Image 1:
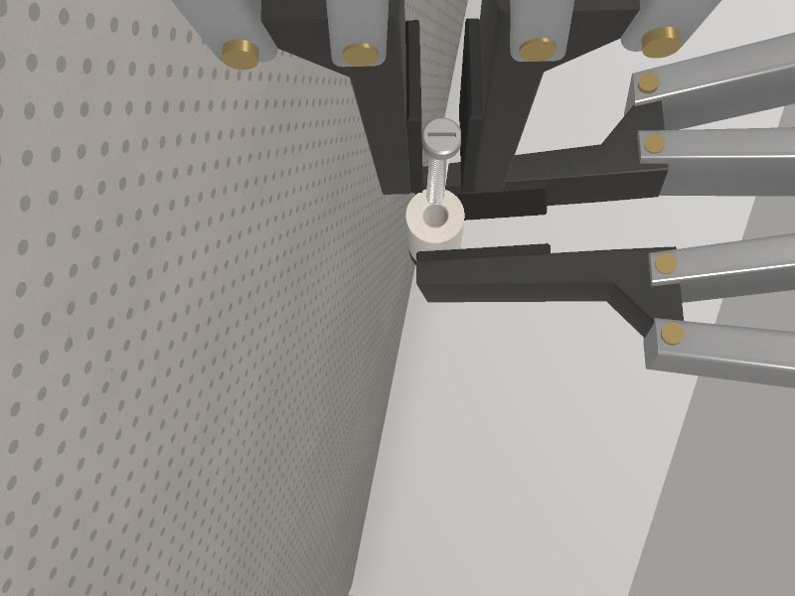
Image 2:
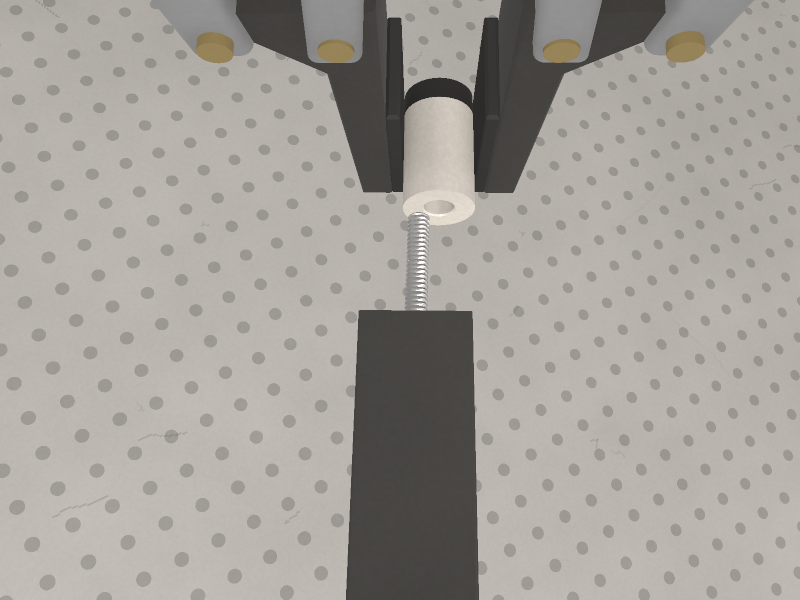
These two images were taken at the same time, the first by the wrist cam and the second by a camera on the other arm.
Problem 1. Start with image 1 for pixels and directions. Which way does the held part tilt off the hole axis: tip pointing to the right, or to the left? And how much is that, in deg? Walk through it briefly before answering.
Tip at (434, 196)
20 mm back along its center line: (439, 157)
If it were straight, that would be at (435, 159)
The difference has a component of 4.0 px to the right
At about 5.05 px/mm, that's 4.0 / 5.05 = 0.8 mm
Its rear end leans asin(0.8 / 20) = 2° that way, so its tip points to the left
=> 2° left

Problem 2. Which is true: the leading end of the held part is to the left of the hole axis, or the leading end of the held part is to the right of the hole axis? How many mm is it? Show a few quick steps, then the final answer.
Tip at (434, 196), hole at (435, 215)
Gap along the axis ≈ 1.8 mm
Pushed straight in, it lands at (434, 199)
Its miss has a component of 0.5 px to the left
Scale that way ≈ 4.46 px/mm
Offset = 0.5 / 4.46 = 0.1 mm
=> 0.1 mm left

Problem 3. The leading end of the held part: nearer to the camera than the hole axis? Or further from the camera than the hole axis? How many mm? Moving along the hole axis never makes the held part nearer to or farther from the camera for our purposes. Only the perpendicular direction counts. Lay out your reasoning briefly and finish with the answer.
Image 1: tip at (434, 196), hole at (435, 215)
Image 2: tip at (418, 217), hole at (438, 208)
Let g be the gap along the axis, d the offset away from image 1's camera, and s the offset to the right in image 1
s ≈ -0.1 mm
In image 1 it looks 4.0 mm out along the axis: 0.35 g + 0.94 d = 4.0
In image 2 it looks 1.5 mm out along the axis: 0.87 g - 0.03 d - 0.48 s = 1.5
Solving: g = 1.8 mm, d = 3.6 mm
=> 3.6 mm further
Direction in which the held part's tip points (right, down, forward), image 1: [0.00, 0.27, 0.96]
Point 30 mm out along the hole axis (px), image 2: (439, 366)
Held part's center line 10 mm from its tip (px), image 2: (417, 266)
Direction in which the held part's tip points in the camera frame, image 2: [0.04, -0.91, 0.42]
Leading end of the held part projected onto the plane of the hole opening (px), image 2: (418, 208)
